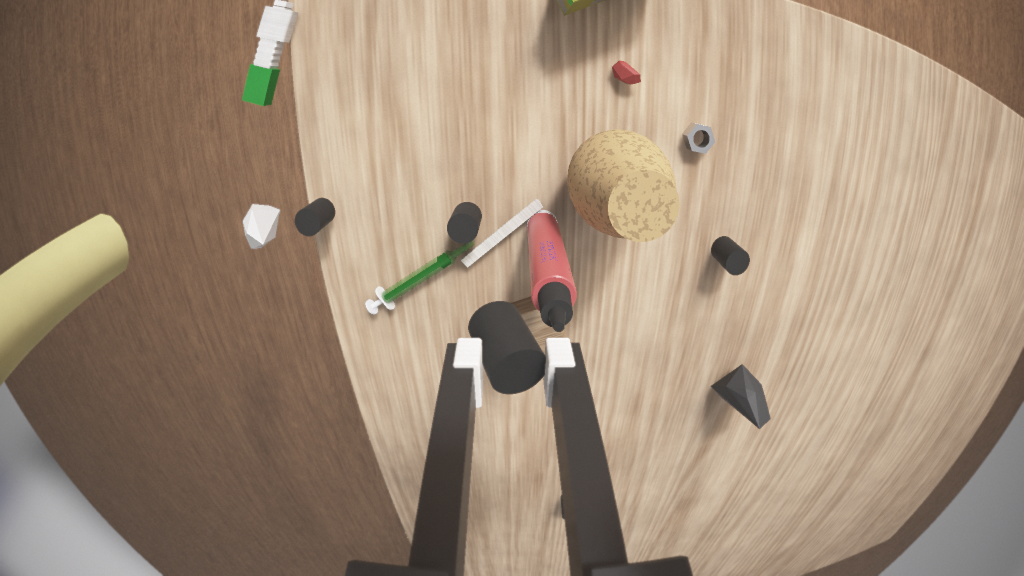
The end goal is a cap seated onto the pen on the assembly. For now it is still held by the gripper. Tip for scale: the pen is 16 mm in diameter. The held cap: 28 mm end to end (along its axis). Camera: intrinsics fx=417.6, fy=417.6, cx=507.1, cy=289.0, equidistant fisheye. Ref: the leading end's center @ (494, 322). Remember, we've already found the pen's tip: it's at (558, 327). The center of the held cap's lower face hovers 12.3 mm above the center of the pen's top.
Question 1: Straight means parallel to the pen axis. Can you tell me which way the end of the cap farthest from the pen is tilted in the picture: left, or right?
Right
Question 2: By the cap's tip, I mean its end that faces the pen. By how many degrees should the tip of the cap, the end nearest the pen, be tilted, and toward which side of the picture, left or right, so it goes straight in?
20° to the right
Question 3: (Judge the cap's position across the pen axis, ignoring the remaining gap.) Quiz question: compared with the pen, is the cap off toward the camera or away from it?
Toward it
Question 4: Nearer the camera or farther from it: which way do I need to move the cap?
Farther from it.
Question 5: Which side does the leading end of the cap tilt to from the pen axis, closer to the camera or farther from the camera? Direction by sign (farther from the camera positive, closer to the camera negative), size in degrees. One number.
-9
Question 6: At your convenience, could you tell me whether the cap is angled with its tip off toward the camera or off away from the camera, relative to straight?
Toward
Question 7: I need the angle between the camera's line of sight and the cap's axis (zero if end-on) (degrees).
42°
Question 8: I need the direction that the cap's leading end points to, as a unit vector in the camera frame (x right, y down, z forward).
[-0.33, -0.54, 0.77]
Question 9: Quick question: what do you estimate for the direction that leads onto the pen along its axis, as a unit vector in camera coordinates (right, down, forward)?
[0.02, -0.46, 0.89]
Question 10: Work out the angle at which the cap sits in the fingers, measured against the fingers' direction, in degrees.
20°
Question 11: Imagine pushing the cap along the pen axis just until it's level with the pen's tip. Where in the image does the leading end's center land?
(495, 306)
